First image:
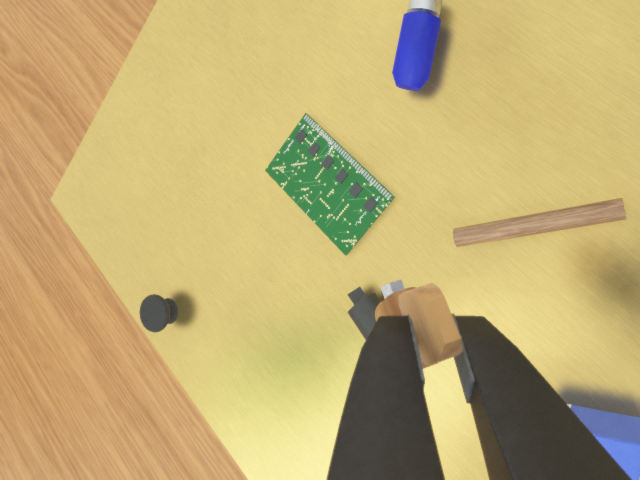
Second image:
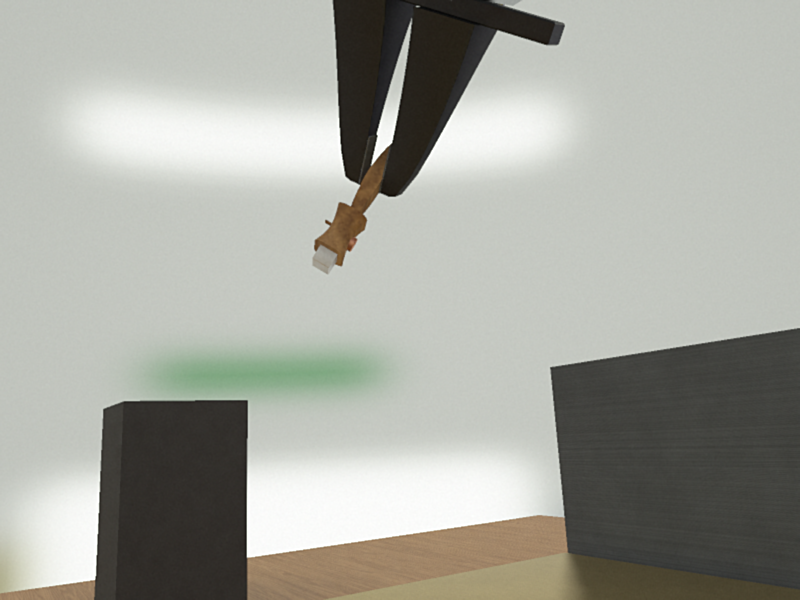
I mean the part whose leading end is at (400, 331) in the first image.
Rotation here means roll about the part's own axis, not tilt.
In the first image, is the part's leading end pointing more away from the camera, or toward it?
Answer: Away
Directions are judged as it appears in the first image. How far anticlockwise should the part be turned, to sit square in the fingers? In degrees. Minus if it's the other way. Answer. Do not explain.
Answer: -19.5
